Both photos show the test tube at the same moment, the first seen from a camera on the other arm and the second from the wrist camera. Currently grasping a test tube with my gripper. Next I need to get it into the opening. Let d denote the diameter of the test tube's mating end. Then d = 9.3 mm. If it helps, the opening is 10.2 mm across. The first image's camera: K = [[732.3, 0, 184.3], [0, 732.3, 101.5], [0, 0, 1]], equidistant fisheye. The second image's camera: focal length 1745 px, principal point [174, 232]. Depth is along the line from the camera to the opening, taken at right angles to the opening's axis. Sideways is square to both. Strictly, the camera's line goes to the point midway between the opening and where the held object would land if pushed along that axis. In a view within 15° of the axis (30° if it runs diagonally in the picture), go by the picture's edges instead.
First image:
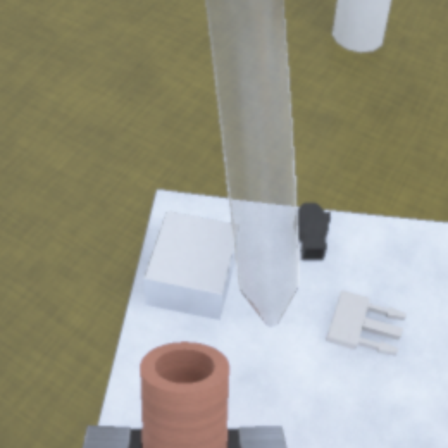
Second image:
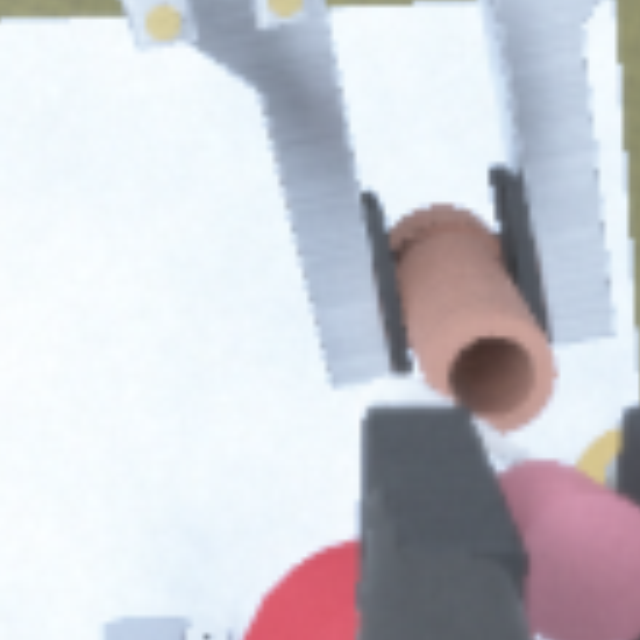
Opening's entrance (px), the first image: [184, 365]
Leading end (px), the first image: [272, 321]
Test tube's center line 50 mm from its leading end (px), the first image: [246, 22]
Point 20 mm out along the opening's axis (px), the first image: [184, 262]
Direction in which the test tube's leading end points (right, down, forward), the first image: [0.12, 0.89, 0.45]
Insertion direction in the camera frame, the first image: [0.00, 0.97, 0.26]
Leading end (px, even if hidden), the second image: [381, 405]
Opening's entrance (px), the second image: [492, 376]
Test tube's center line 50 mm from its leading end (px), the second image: [502, 502]
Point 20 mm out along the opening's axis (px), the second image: [525, 445]
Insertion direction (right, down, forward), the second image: [0.00, -0.28, 0.96]
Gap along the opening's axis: 11.1 mm
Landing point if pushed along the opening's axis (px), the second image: [370, 369]
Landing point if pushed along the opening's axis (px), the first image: [268, 377]

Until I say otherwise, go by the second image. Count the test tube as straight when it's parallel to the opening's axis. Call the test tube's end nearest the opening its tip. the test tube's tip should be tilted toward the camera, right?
yes

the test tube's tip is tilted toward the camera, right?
no

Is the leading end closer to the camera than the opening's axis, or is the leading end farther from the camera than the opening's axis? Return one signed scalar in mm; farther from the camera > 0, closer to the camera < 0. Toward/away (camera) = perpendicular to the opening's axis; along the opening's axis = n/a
-6.3

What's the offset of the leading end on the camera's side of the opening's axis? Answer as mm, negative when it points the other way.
6.3

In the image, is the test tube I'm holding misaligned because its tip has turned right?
No

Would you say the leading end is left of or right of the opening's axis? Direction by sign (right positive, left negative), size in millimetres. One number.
-12.8

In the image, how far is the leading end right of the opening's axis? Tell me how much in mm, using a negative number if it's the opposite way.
-12.8
